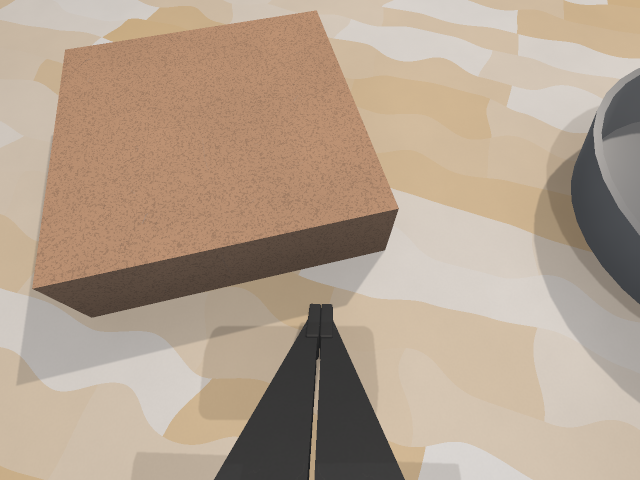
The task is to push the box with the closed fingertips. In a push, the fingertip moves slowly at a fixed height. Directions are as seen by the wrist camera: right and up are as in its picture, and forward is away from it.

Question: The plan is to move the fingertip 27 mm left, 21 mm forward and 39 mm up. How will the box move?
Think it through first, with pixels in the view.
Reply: The push goes from (321, 314) to (265, 226).
In the view, it goes mostly up.
The center of mass is at (217, 145). Projected to the push's height, it's at (224, 163).
The push's line passes through the center of mass.
Pushing up, through the center of mass, slides it with almost no turn.
Answer: It slides along with almost no turn.

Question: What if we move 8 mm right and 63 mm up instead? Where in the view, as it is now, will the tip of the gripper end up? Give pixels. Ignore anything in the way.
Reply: (338, 168)
